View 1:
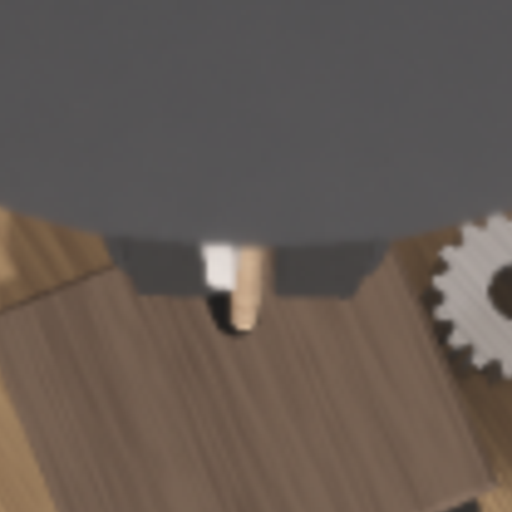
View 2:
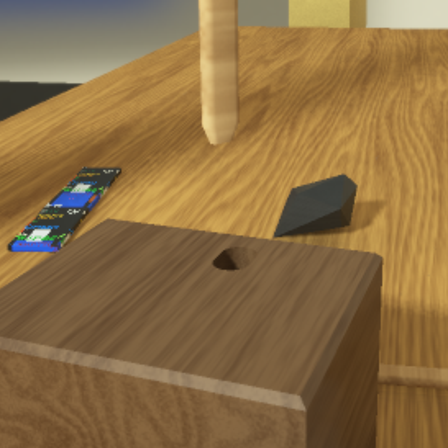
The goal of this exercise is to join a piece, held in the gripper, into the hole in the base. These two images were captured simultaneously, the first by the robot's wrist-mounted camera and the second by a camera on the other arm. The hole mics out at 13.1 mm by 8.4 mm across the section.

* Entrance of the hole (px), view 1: [230, 300]
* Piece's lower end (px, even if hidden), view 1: [247, 307]
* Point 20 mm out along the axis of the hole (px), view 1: [230, 278]
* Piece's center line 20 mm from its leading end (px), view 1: [247, 282]
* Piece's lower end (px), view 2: [221, 141]
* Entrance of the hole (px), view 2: [235, 258]
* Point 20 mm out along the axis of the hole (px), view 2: [233, 173]
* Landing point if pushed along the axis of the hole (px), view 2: [224, 270]
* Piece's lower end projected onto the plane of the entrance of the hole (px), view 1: [246, 336]

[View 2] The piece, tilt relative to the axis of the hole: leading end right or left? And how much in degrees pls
0°

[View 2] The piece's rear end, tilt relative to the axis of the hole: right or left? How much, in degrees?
0°

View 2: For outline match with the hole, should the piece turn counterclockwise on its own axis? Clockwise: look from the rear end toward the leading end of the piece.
Yes

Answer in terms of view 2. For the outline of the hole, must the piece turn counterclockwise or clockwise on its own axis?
Counterclockwise

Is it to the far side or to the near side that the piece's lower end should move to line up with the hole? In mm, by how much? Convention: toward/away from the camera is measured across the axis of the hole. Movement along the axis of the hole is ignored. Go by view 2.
6 mm to the far side
